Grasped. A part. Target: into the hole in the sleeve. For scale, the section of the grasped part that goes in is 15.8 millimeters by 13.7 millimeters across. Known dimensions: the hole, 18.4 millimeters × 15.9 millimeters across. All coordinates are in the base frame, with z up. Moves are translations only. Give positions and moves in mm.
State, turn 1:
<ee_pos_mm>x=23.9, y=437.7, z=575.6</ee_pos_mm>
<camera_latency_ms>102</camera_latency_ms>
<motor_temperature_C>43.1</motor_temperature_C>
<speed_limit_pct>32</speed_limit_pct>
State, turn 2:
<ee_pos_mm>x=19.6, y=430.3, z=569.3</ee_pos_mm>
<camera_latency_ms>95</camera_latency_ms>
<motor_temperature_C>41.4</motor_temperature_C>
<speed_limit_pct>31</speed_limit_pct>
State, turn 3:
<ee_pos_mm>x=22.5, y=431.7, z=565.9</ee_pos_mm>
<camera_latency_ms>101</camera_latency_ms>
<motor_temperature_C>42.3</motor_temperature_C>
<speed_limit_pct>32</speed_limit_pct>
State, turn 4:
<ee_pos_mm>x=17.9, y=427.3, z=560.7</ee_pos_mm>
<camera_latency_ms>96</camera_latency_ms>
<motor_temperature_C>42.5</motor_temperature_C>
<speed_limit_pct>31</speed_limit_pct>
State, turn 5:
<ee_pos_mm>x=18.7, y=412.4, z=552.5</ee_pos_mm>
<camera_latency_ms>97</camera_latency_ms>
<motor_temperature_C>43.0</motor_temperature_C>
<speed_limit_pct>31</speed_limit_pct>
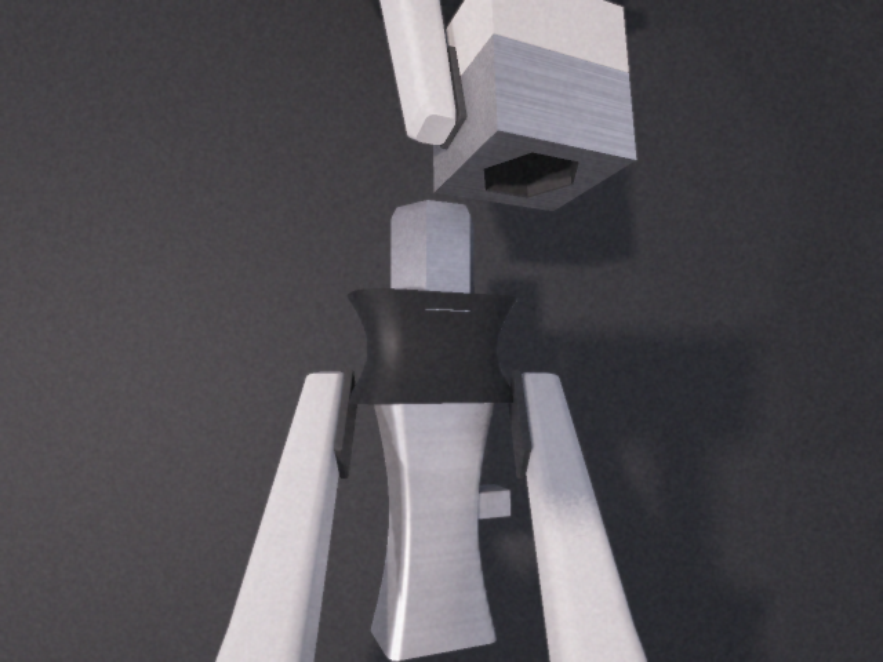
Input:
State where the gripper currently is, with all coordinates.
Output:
x=18.7, y=412.4, z=552.5
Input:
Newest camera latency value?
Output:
97 ms
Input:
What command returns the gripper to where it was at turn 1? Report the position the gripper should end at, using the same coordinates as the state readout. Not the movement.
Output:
x=23.9, y=437.7, z=575.6
